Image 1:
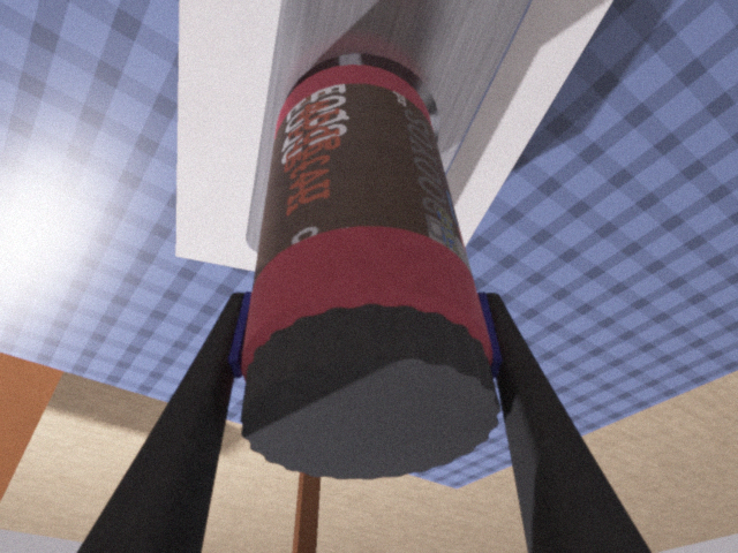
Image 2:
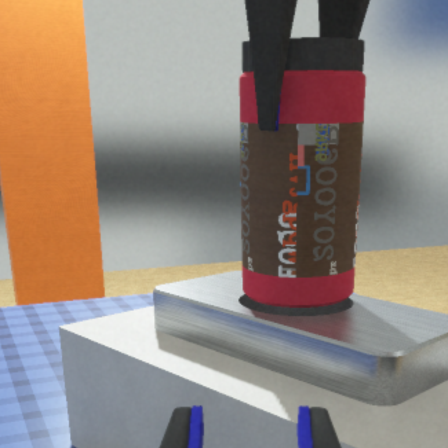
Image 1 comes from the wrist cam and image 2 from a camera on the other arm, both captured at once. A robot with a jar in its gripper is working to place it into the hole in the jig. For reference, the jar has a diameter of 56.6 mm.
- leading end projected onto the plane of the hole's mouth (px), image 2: [297, 299]
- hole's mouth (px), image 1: [360, 133]
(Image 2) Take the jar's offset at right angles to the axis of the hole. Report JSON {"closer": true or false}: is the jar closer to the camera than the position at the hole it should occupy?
{"closer": false}
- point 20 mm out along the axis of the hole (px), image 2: [297, 261]
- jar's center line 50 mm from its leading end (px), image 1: [359, 229]
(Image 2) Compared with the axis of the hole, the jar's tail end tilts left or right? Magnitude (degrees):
left, 0.9°
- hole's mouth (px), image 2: [295, 300]
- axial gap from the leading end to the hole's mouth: 3.9 mm
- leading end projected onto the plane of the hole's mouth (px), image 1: [354, 133]
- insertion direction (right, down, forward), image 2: [-0.01, 0.93, 0.37]
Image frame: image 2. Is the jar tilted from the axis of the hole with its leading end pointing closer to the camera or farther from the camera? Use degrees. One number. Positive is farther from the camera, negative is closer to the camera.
2.6
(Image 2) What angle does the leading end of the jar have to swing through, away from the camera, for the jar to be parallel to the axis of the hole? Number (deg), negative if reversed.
-2.6
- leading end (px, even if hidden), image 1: [354, 139]
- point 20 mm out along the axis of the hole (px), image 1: [360, 164]
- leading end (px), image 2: [297, 292]
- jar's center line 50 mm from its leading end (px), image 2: [299, 191]
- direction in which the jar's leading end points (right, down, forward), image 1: [-0.05, -0.73, 0.68]
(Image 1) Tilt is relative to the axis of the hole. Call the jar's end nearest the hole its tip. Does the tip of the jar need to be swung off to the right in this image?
Yes.
